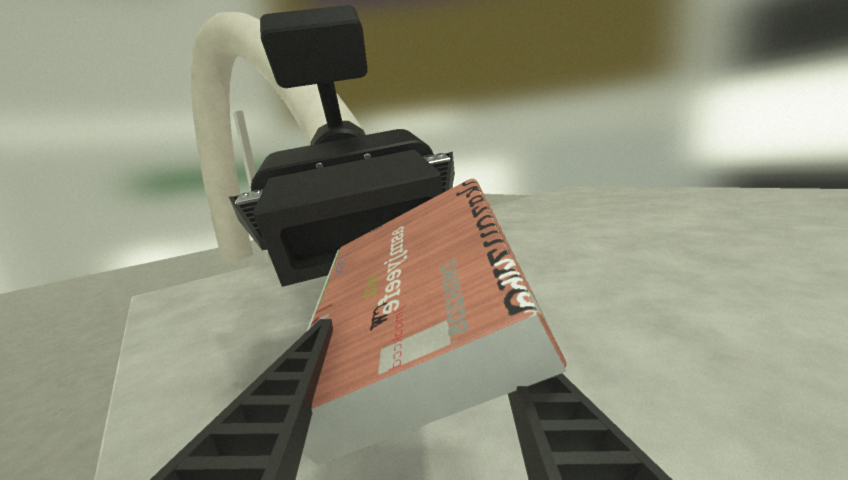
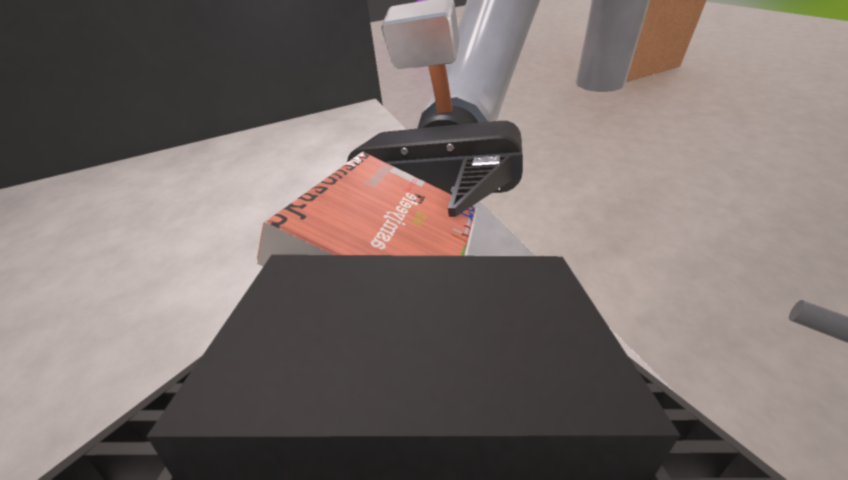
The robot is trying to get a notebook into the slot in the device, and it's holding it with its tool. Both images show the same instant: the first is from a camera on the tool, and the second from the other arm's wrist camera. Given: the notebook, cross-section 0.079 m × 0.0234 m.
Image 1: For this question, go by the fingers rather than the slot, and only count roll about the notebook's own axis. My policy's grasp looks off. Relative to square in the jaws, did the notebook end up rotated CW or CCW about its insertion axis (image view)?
CCW
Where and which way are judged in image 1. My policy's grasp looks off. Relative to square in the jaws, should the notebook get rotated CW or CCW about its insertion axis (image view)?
CW
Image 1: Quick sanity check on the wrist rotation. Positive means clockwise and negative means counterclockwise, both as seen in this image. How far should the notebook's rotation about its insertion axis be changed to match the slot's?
22°
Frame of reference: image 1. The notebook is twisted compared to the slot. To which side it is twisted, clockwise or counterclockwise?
Counterclockwise
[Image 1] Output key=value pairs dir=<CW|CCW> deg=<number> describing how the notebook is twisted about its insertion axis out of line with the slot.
dir=CCW deg=22
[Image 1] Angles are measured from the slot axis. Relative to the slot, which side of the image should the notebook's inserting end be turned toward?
Left
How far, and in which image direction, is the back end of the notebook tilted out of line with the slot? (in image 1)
13° to the left
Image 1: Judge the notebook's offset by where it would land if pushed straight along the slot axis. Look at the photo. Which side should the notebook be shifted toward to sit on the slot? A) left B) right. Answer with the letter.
A
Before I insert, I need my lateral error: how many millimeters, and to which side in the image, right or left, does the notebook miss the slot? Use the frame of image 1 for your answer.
24.3 mm, right
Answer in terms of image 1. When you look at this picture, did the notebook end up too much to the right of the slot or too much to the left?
right
